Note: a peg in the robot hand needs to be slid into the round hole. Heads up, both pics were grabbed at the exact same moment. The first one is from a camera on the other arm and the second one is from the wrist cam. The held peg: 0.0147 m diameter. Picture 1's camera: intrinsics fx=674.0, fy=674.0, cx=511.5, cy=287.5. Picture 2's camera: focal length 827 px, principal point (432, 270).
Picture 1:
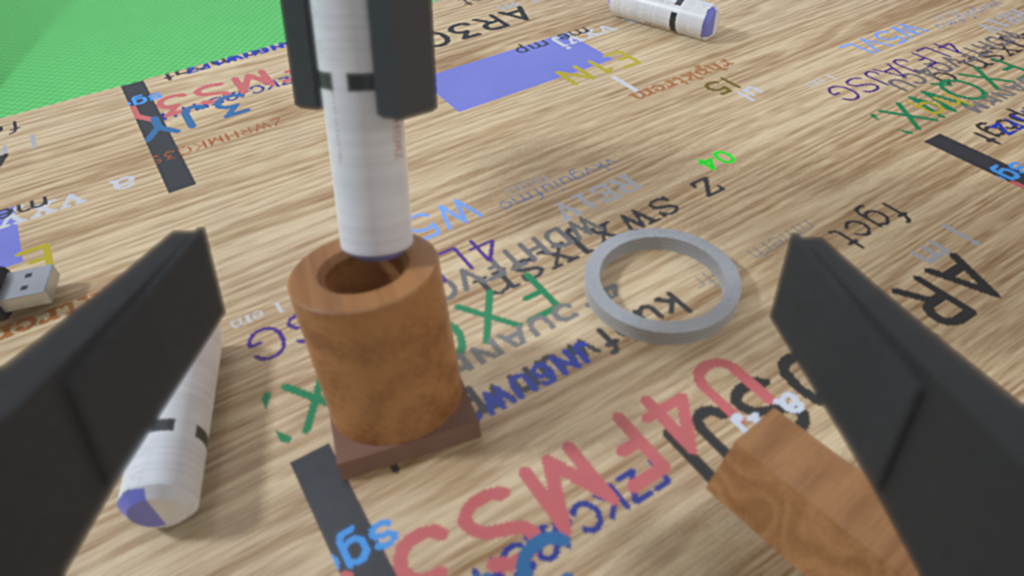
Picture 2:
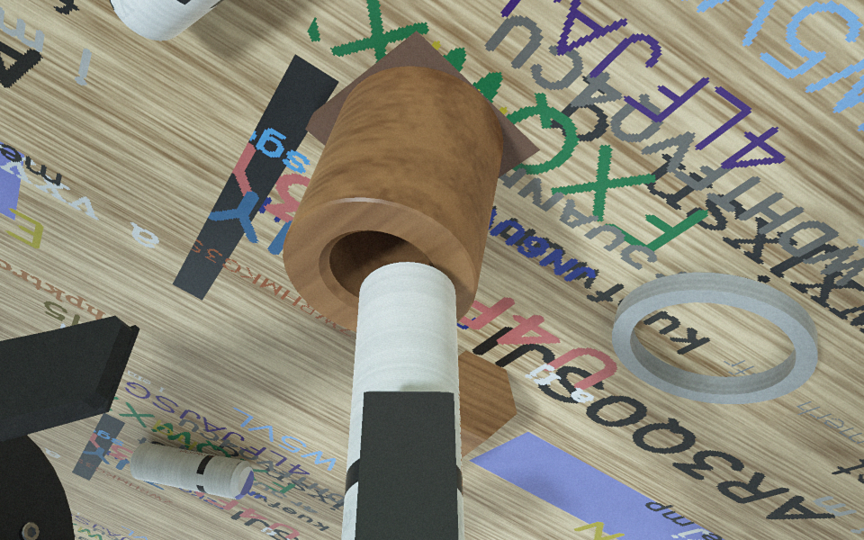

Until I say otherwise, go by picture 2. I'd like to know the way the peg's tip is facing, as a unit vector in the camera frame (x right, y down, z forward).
[-0.01, -0.71, 0.70]

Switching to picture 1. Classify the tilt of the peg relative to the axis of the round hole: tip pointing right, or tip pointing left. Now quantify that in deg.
left, 7 deg

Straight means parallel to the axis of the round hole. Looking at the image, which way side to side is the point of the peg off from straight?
Left

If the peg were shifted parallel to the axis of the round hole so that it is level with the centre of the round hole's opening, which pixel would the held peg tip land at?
(379, 255)

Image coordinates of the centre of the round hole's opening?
(363, 267)

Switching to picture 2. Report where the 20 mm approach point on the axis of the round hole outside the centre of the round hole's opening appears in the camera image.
(347, 377)

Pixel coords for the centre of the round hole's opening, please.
(378, 275)

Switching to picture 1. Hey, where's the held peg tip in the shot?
(378, 251)

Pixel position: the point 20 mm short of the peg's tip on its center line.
(368, 156)

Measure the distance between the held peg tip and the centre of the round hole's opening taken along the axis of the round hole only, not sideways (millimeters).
1 mm

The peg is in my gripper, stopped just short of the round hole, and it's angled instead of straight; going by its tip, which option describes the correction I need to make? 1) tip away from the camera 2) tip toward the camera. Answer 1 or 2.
1

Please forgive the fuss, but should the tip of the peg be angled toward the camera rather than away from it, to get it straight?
No

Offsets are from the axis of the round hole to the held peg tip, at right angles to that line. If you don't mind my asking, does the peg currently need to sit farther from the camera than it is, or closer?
closer

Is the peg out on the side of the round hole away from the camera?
Yes

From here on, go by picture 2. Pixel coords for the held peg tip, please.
(407, 286)

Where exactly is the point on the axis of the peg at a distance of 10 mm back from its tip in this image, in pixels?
(406, 336)

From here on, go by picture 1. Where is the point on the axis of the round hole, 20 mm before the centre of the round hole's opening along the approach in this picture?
(340, 178)

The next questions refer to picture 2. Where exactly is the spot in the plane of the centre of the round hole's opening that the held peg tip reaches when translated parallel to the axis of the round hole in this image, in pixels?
(409, 281)
